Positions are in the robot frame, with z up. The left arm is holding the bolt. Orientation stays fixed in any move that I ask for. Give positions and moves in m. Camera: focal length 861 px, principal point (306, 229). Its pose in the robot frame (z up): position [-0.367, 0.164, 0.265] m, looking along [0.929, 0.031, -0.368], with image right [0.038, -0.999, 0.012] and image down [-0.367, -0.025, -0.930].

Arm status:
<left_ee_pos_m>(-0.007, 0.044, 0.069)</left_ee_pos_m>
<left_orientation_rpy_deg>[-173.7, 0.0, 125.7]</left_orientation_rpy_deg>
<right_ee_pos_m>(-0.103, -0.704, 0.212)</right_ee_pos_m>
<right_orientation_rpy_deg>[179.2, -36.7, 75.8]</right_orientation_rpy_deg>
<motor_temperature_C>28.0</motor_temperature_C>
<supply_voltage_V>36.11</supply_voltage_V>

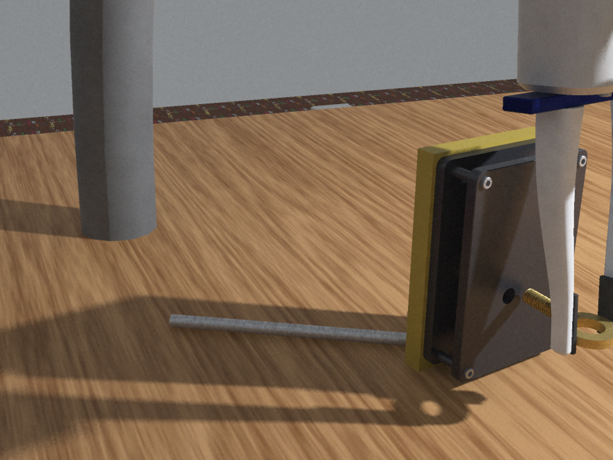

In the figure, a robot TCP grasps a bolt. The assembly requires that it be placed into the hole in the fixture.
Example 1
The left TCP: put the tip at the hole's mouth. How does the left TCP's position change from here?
(-0.003, 0.010, 0.001)
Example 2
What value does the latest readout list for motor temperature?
28.0 C
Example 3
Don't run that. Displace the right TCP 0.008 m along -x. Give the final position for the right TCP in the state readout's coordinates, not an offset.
(-0.111, -0.704, 0.212)
